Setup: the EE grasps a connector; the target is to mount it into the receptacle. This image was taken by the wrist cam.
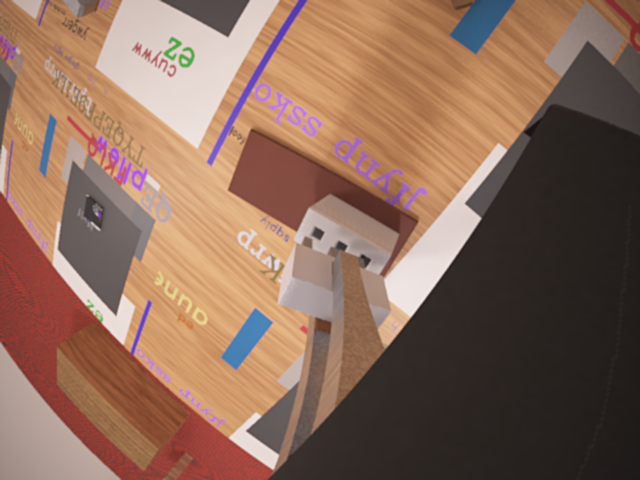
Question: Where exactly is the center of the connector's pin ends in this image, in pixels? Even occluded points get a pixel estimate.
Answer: (333, 251)
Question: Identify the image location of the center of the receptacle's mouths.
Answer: (340, 247)
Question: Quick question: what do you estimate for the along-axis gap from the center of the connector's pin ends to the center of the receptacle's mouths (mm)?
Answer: 7
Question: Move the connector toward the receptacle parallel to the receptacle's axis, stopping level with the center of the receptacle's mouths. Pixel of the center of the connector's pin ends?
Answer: (337, 245)
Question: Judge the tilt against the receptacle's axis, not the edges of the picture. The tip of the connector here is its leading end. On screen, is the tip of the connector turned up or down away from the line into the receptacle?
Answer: up
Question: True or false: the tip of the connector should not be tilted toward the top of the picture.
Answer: True
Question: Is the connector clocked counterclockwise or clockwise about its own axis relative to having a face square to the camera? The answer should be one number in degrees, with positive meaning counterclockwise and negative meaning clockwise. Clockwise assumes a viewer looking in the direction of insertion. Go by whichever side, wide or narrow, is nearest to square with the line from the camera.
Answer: -27
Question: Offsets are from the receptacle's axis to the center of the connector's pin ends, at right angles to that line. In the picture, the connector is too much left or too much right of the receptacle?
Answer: Too much left
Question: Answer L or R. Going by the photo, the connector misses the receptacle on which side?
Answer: L
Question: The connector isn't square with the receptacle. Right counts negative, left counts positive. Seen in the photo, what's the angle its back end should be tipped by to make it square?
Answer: 18°
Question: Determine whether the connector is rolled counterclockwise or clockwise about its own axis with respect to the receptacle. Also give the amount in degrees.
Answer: 0°
